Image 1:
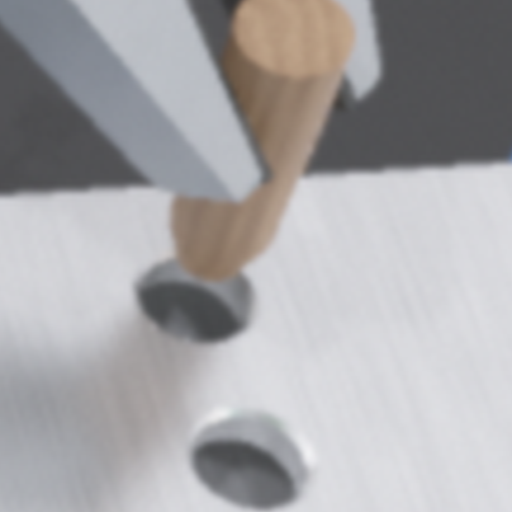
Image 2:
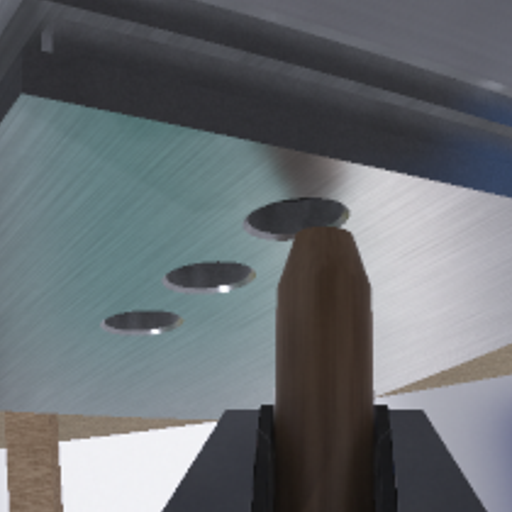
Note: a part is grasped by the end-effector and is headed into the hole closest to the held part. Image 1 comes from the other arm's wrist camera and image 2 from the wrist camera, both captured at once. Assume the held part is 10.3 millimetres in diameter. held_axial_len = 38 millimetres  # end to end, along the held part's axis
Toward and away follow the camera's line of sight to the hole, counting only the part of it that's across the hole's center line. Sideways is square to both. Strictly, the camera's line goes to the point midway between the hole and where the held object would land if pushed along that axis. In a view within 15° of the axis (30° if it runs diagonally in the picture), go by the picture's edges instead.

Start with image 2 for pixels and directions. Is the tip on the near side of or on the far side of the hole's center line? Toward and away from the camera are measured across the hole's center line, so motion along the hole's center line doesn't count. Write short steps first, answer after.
Image 2: tip at [324, 237], hole at [296, 220]
Image 1: tip at [209, 254], hole at [196, 296]
Let g be the gap along the axis, d the offset away from image 2's camera, and s the offset to the right in image 2
s ≈ 2.8 mm
In image 2 it looks 2.2 mm out along the axis: 0.92 g + 0.38 d - 0.01 s = 2.2
In image 1 it looks -0.5 mm across the axis (right is positive): 0.95 d + 0.32 s = -0.5
Solving: g = 3.0 mm, d = -1.5 mm
So: near side
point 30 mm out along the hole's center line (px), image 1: [284, 103]
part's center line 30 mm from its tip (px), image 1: [275, 81]
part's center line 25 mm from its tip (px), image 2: [324, 465]
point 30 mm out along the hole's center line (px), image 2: [330, 487]
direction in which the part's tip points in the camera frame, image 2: [0.00, -0.93, 0.38]
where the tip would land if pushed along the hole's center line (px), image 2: [320, 212]
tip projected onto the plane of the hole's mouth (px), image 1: [201, 272]
